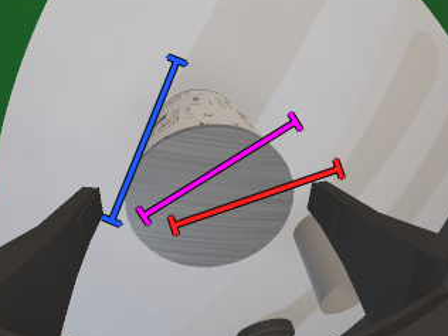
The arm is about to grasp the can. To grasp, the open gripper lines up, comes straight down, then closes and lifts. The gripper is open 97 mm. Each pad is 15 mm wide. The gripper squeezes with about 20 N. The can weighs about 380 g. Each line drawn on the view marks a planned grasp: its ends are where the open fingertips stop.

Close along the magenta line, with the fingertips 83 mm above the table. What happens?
It's held firmly, and lifts cleanly.
